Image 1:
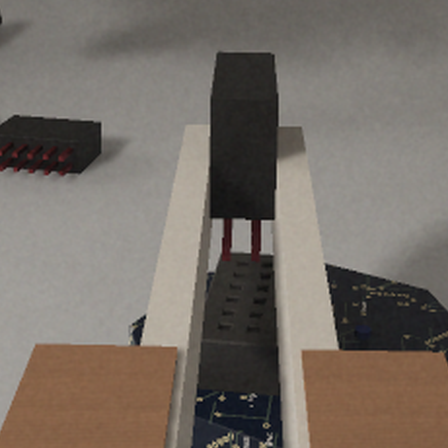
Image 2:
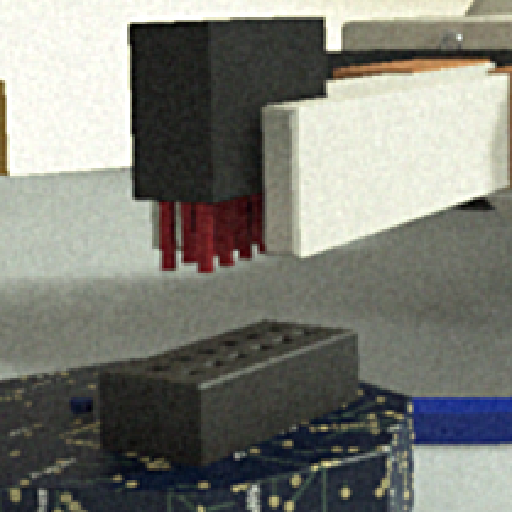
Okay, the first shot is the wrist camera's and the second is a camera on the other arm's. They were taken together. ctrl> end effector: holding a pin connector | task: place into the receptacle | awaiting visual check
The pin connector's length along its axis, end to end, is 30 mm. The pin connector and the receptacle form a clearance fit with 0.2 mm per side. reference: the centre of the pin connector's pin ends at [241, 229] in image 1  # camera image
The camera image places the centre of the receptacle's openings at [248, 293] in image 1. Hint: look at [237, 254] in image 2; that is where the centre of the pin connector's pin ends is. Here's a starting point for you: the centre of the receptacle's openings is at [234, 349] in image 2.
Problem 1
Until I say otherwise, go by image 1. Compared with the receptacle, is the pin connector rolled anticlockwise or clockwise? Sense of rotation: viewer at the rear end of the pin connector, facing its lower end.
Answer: anticlockwise

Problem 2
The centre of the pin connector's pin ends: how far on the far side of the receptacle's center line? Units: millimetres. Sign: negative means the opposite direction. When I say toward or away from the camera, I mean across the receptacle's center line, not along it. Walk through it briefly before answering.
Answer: Image 1: lower end at [241, 229], receptacle at [248, 293]
Image 2: lower end at [237, 254], receptacle at [234, 349]
Let g be the gap along the axis, d the offset away from image 1's camera, and s the offset to the right in image 1
s ≈ -1.4 mm
In image 1 it looks 11.8 mm out along the axis: 0.88 g + 0.47 d = 11.8
In image 2 it looks 11.9 mm out along the axis: 0.98 g - 0.19 d + 0.11 s = 11.9
Solving: g = 12.6 mm, d = 1.5 mm
=> 1.5

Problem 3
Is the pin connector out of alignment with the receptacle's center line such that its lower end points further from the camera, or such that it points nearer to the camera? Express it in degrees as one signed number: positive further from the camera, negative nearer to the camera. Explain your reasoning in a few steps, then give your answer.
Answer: If it were straight, the pin connector would be seen about 66° from end-on
It's seen about 66° from end-on
Its rear end leans 66 - 66 = 0°
=> 0

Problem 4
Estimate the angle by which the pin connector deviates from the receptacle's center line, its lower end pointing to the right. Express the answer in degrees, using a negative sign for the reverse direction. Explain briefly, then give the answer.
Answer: Lower end at [241, 229]
30 mm back along its center line: [245, 74]
If it were straight, that would be at [245, 74]
The difference has a component of 0.0 px to the right
At about 5.61 px/mm, that's 0.0 / 5.61 = 0.0 mm
Its rear end leans asin(0.0 / 30) = 0° that way
=> 0
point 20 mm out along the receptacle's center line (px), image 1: [250, 195]
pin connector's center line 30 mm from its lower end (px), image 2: [232, 20]
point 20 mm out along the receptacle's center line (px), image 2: [231, 196]
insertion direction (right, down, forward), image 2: [0.02, 1.00, 0.07]
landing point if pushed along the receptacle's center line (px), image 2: [240, 352]
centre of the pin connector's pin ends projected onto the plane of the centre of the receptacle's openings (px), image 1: [240, 290]
